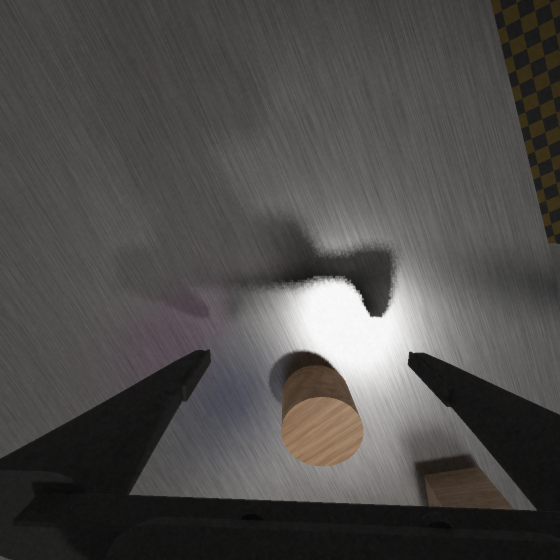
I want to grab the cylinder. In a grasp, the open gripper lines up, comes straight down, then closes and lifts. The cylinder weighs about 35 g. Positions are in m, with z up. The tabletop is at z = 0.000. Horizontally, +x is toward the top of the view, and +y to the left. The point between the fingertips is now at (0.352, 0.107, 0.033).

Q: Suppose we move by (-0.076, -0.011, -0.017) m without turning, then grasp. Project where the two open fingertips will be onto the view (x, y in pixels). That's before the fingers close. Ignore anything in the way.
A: (241, 443) and (399, 448)

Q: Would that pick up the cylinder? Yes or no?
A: No

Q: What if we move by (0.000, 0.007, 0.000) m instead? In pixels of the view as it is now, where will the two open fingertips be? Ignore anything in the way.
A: (198, 355) and (394, 357)

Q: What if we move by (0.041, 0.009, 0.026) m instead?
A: (160, 296) and (432, 296)

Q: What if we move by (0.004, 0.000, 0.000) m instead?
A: (210, 349) and (408, 351)
